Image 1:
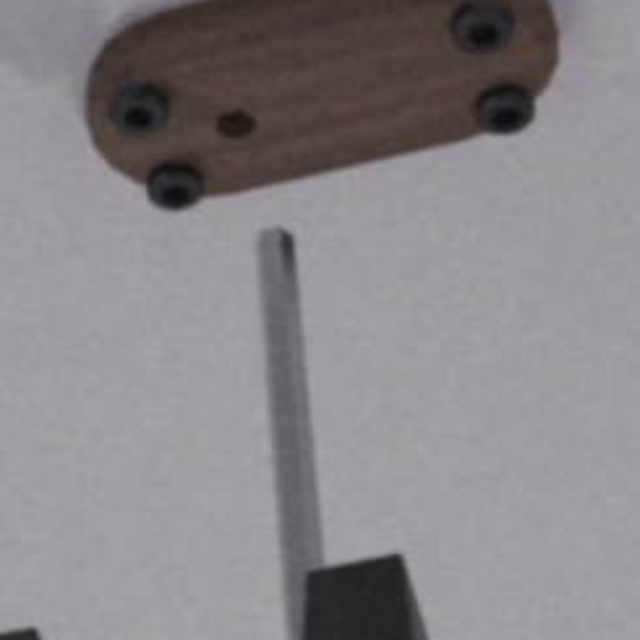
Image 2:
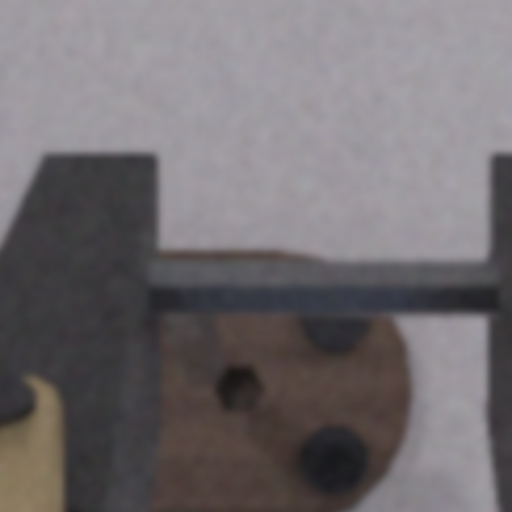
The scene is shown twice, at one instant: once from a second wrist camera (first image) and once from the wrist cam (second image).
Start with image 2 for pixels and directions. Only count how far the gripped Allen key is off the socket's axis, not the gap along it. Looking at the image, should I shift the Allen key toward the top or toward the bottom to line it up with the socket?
Shift it toward the bottom of the image.

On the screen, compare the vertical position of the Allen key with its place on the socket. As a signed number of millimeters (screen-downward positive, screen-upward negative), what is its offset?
-1 mm

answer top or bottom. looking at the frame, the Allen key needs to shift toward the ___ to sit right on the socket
bottom

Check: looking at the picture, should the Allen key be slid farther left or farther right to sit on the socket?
Farther right

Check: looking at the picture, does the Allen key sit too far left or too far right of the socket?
Too far left
